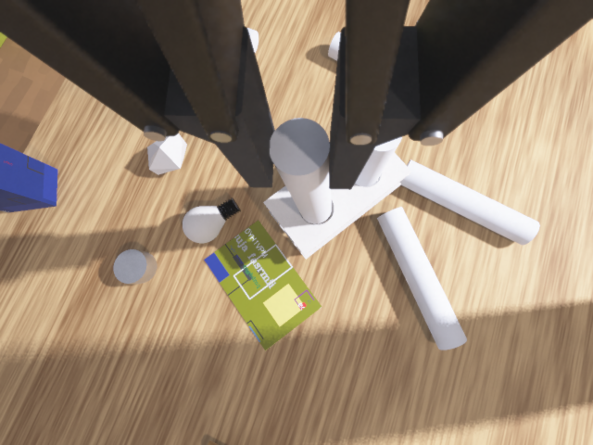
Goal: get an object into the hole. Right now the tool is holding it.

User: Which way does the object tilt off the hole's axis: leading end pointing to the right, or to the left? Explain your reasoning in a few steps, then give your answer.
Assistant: Leading end at [315, 208]
50 mm back along its center line: [310, 188]
If it were straight, that would be at [316, 184]
The difference has a component of 5.8 px to the left
At about 1.98 px/mm, that's 5.8 / 1.98 = 2.9 mm
Its tail end leans asin(2.9 / 50) = 3° that way, so its leading end points to the right
=> Right
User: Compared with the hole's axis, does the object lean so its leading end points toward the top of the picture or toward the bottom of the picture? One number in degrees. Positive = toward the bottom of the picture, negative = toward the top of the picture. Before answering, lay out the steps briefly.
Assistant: Leading end at [315, 208]
50 mm back along its center line: [310, 188]
If it were straight, that would be at [316, 184]
The difference has a component of 3.6 px toward the bottom of the picture
At about 1.89 px/mm, that's 3.6 / 1.89 = 1.9 mm
Its tail end leans asin(1.9 / 50) = 2° that way, so its leading end points toward the top of the picture
=> -2
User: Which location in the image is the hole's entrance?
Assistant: [316, 208]
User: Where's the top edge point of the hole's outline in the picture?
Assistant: [316, 192]
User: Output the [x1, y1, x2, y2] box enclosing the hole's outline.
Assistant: [300, 192, 332, 223]
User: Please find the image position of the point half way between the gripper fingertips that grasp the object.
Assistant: [301, 159]
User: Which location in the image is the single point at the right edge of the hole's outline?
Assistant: [332, 208]
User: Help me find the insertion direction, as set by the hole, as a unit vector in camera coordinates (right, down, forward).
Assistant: [0.04, 0.21, 0.98]
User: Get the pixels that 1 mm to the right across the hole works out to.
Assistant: 1.5
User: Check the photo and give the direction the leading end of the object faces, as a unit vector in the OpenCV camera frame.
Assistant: [0.10, 0.17, 0.98]
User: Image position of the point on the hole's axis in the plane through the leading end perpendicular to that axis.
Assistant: [316, 207]
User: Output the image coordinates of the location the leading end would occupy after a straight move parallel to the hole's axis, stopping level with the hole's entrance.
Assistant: [315, 209]
